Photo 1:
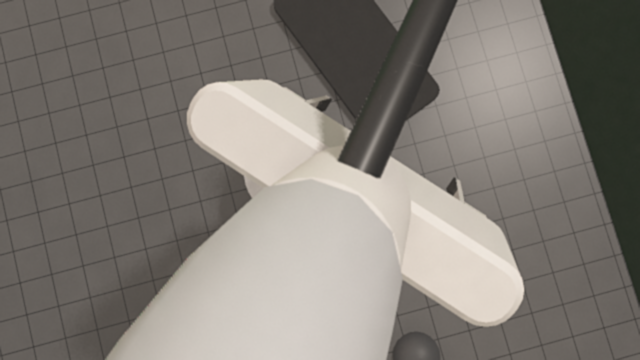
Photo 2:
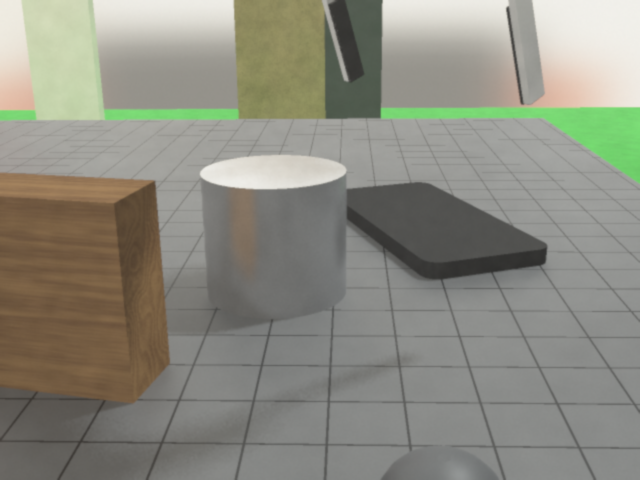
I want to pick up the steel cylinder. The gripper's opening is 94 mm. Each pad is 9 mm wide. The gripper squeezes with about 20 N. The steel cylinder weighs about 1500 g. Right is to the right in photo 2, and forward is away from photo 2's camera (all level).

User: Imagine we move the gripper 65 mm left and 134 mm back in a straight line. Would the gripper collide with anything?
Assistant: No
